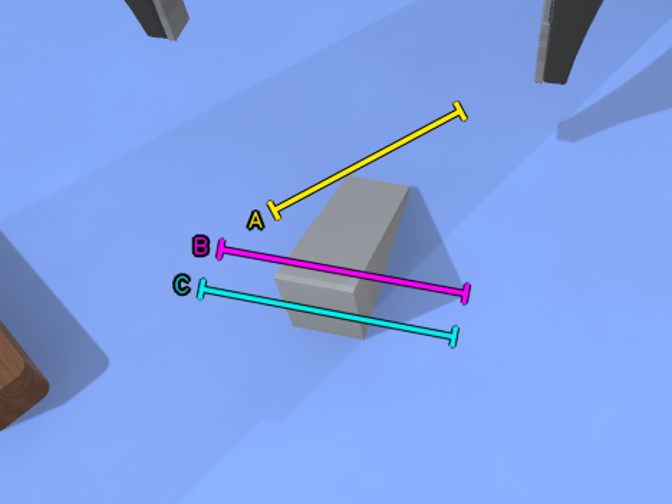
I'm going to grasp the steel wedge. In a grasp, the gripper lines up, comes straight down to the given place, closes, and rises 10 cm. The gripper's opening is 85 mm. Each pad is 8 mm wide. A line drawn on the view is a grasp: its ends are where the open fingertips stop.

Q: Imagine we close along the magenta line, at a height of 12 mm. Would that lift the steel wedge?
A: Yes
